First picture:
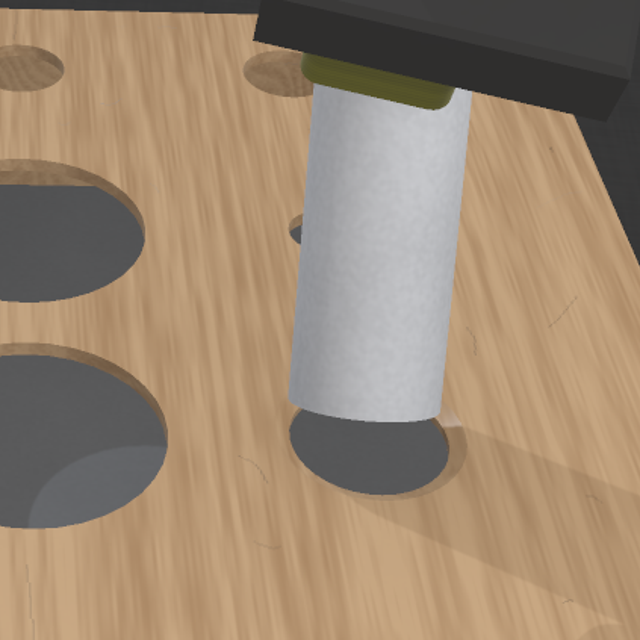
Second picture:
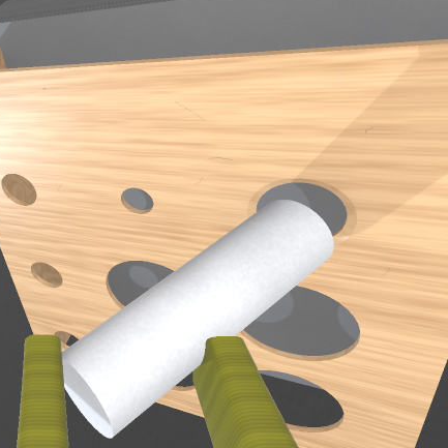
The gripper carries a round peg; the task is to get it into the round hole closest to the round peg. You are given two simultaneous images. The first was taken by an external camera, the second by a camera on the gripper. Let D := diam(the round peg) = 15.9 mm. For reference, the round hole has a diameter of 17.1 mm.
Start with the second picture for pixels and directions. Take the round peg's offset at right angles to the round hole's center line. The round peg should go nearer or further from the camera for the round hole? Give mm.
Nearer, 1.2 mm.

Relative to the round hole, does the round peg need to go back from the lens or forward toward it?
Forward toward the lens, 1.2 mm.

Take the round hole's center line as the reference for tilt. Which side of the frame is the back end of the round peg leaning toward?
Left
